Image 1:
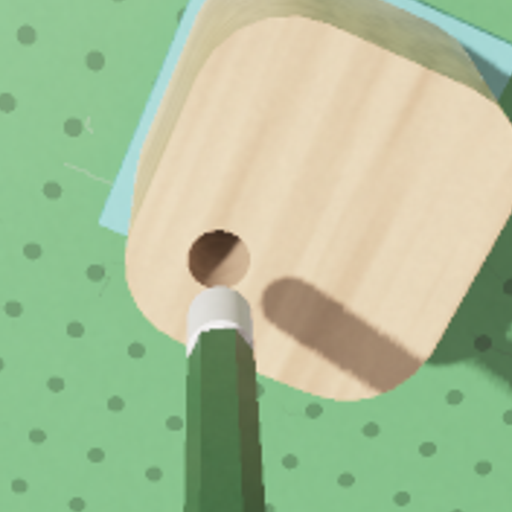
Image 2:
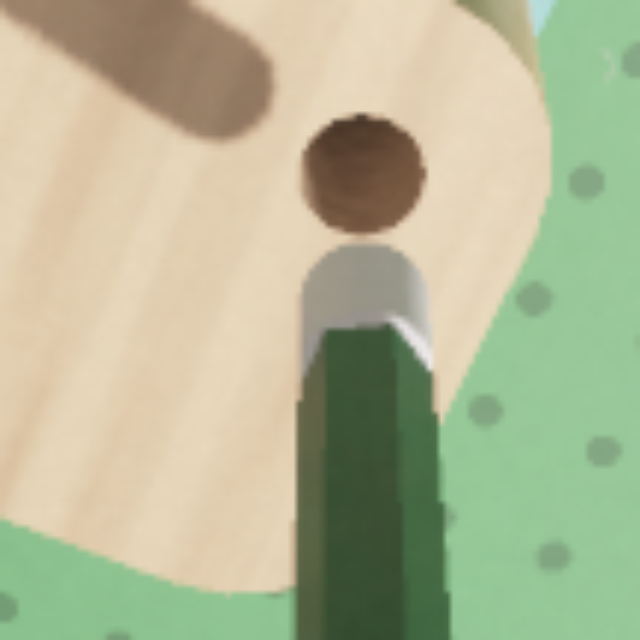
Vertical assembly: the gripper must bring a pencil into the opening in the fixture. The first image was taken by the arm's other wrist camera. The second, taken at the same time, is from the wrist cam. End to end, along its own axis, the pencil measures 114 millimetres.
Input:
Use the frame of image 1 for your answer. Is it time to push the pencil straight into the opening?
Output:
Yes. It's lined up and straight, so slide it straight in.
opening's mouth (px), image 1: (218, 260)
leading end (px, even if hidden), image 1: (219, 313)
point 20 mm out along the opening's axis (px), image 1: (220, 324)
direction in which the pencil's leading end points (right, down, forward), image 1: [0.01, -0.53, 0.85]
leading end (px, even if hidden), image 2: (364, 295)
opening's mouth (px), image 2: (361, 175)
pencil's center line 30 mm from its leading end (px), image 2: (369, 547)
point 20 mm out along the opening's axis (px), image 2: (365, 310)
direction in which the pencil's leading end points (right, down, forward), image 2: [0.01, -0.52, 0.86]
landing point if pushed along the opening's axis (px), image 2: (361, 179)
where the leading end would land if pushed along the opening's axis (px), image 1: (218, 258)
